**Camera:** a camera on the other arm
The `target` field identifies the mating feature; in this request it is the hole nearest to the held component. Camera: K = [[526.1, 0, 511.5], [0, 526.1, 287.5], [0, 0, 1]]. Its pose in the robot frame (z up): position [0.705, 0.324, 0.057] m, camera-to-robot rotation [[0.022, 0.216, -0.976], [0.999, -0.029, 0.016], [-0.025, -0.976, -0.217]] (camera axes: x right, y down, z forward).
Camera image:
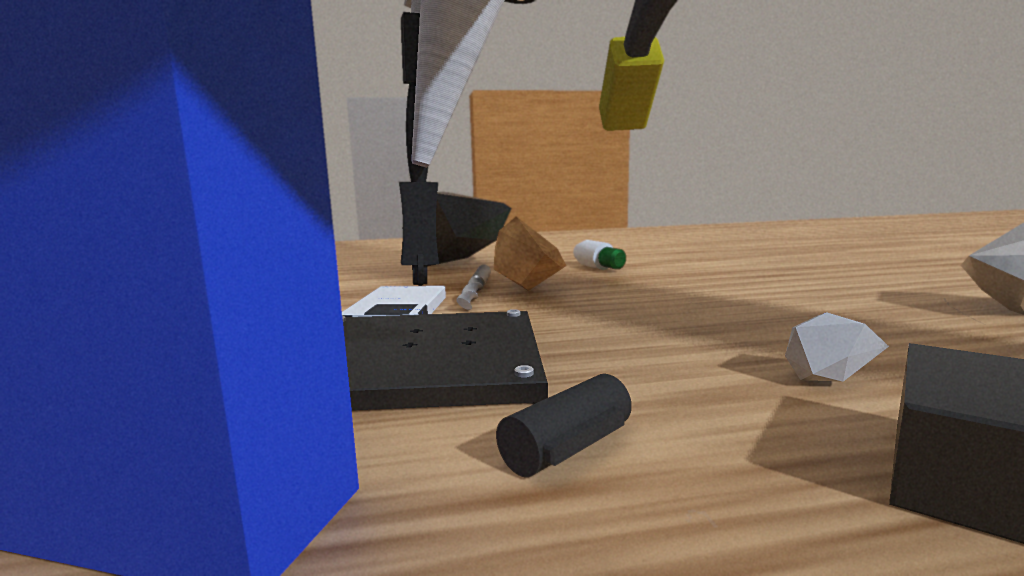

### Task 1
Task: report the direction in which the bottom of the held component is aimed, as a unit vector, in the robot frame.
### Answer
[-0.02, -0.05, -1.00]

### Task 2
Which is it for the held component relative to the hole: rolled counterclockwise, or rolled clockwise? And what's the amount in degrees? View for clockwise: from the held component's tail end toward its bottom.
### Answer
Hard to tell from this view: somewhere between 0° and 32° counterclockwise. A closer look or another angle would help.

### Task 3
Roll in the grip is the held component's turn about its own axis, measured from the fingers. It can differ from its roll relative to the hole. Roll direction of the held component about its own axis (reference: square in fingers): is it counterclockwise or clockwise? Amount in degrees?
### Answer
Can't tell exactly from this view: probably between 28° clockwise and 4° counterclockwise. A closer look or another angle would help.

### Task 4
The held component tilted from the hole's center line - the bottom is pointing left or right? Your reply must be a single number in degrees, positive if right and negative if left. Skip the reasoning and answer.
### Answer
-3

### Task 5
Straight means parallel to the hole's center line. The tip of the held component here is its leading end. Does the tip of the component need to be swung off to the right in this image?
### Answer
Yes.

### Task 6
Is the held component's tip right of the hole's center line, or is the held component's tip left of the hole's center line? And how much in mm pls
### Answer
right, 4.2 mm

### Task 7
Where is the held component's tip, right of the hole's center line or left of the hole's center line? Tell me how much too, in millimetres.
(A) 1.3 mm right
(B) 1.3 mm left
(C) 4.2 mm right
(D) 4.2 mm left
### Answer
C

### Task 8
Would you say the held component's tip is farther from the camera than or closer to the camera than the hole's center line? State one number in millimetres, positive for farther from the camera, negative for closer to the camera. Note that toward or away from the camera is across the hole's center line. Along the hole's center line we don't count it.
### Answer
-1.3

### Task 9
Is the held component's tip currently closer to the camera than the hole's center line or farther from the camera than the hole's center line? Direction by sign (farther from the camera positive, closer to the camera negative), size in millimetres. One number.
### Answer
-1.3

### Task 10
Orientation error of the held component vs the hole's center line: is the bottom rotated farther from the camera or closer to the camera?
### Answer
farther

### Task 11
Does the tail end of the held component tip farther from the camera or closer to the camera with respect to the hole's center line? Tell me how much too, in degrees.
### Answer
closer, 2°

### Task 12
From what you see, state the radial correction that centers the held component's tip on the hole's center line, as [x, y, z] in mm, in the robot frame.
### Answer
[-0.6, -4.3, 0.0]

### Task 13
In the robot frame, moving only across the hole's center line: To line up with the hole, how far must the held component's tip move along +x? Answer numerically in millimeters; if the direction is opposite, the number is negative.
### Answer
-0.6
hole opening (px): (409,344)
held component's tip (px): (420,284)
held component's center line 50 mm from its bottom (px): (417,106)
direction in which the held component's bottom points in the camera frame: [-0.03, 0.97, 0.24]
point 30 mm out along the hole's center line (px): (403,247)
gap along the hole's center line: 18.9 mm
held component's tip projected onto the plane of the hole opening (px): (423,345)
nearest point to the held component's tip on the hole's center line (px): (405,284)
